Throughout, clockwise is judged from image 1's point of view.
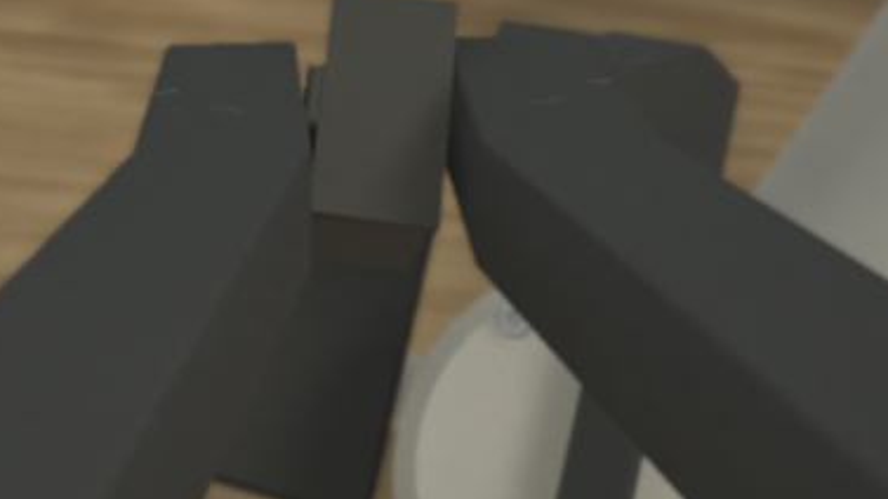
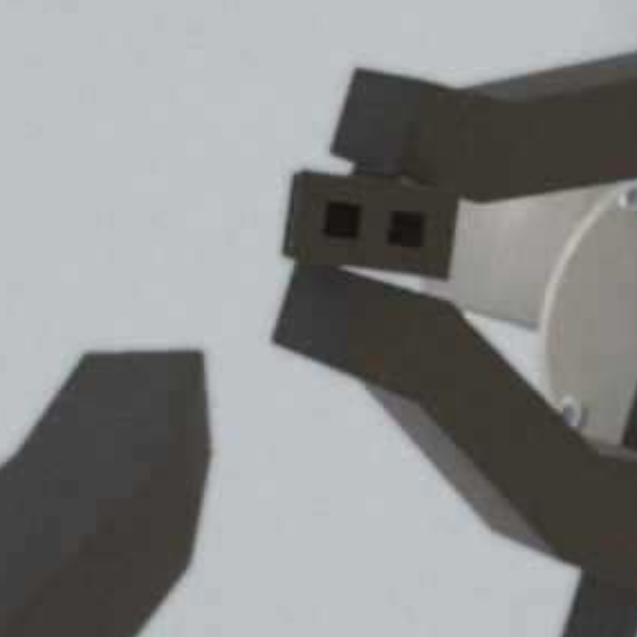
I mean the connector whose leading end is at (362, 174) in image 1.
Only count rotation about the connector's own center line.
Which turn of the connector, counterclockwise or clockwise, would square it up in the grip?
Counterclockwise
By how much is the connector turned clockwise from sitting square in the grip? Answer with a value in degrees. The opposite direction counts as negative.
9
